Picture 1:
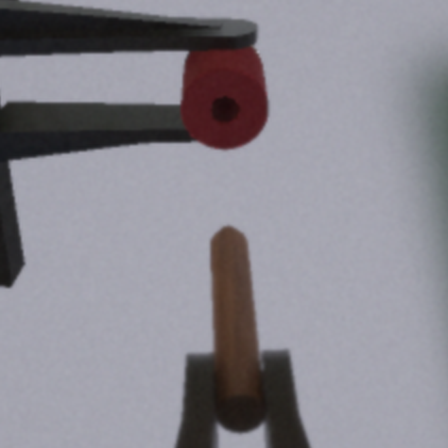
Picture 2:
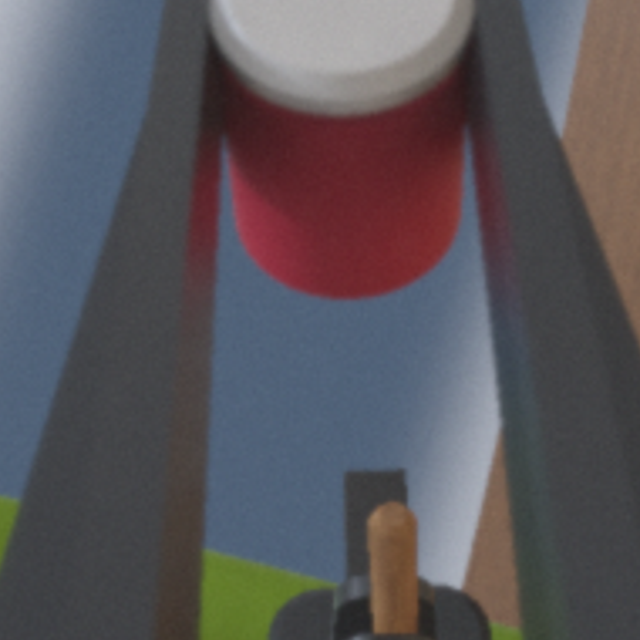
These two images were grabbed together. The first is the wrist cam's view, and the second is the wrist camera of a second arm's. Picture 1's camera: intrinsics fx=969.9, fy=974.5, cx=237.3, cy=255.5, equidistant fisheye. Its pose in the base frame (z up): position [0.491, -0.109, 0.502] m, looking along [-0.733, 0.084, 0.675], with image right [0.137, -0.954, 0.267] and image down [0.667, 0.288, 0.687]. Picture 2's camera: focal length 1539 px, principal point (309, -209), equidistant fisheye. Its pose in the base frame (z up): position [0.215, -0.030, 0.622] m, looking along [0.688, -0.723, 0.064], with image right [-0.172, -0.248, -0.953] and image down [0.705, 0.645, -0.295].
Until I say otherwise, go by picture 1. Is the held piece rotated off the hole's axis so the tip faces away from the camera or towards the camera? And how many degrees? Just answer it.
0.9° away
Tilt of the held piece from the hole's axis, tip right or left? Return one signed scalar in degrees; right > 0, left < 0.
-1.0
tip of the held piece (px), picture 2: (393, 514)
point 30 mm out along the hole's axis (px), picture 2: (353, 386)
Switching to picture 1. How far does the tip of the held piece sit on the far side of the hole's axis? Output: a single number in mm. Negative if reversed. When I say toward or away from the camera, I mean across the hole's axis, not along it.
-4.0
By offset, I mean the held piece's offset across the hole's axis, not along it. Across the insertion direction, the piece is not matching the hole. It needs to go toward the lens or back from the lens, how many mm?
Back from the lens, 4.0 mm.
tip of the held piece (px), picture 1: (228, 234)
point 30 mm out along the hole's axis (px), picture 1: (227, 172)
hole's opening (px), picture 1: (224, 110)
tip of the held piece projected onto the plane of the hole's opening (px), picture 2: (397, 207)
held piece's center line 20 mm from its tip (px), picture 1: (233, 305)
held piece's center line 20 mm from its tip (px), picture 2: (394, 576)
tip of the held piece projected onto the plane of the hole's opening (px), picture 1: (223, 92)
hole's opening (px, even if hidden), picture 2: (348, 208)
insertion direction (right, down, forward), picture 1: [-0.03, -0.51, 0.86]
